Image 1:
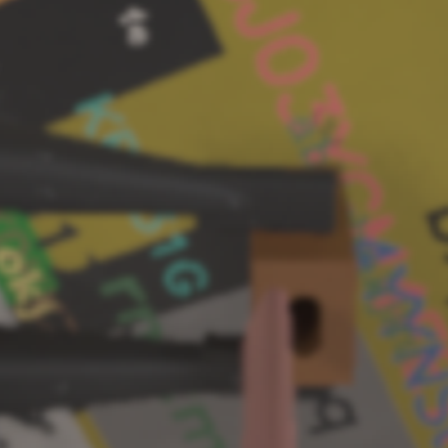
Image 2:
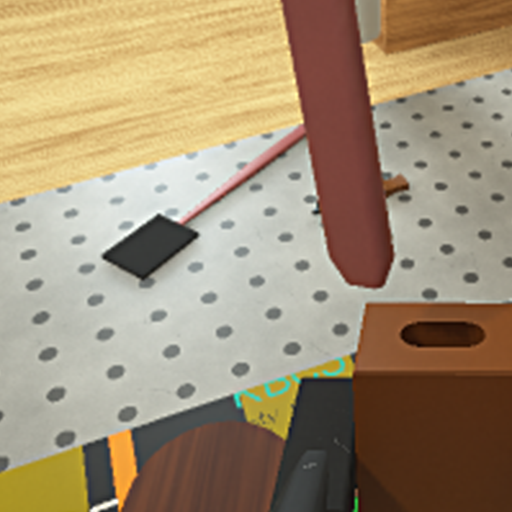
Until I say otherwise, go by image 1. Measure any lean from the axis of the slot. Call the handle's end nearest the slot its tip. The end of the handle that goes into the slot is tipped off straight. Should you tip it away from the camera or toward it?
toward
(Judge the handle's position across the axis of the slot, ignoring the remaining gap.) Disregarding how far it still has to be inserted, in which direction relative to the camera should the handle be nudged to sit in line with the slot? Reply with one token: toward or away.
away
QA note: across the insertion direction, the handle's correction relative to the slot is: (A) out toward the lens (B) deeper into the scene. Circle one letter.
B
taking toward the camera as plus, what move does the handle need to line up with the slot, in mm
-10.5 mm
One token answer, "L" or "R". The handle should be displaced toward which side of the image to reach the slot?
R
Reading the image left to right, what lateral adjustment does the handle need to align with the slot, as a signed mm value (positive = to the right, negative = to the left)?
+6.1 mm
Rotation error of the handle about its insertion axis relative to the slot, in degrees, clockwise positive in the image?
+28
